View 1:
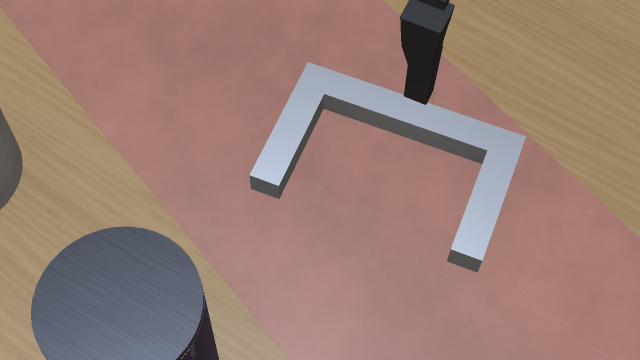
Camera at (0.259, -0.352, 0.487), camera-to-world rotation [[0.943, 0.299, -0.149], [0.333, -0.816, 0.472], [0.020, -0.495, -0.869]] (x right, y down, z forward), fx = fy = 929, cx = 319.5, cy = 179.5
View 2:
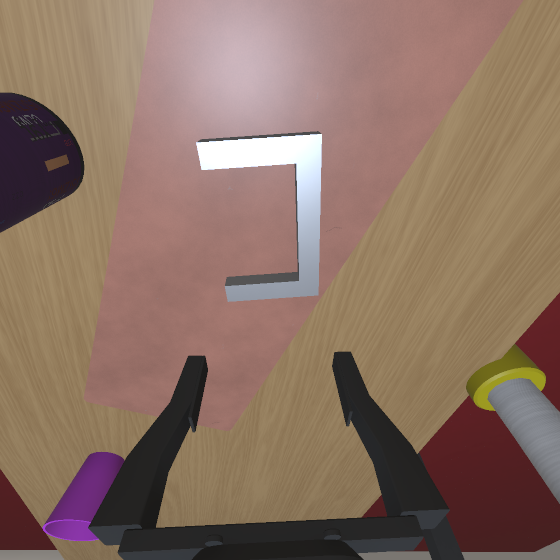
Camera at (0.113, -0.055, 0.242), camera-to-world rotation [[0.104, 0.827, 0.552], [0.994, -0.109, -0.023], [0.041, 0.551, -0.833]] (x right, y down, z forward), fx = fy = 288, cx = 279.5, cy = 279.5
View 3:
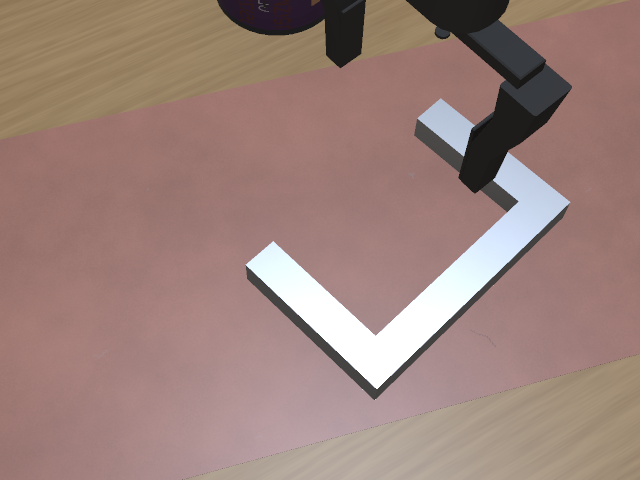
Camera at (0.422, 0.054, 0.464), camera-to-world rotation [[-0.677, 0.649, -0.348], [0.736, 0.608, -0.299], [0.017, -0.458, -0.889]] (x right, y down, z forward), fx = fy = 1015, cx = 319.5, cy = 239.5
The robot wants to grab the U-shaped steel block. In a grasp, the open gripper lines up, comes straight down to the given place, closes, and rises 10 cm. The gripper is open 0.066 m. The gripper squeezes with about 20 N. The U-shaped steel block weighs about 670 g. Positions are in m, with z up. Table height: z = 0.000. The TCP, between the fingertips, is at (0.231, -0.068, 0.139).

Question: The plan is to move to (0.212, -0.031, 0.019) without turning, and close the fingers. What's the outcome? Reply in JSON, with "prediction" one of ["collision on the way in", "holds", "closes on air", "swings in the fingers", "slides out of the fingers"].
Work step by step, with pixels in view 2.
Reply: Open fingertips: (270, 228) and (349, 227)
Their height above the table: 0.019 m
Way in: clear.
Between the pads: nothing. They close 0.003 m short of it.
Answer: {"prediction": "closes on air"}
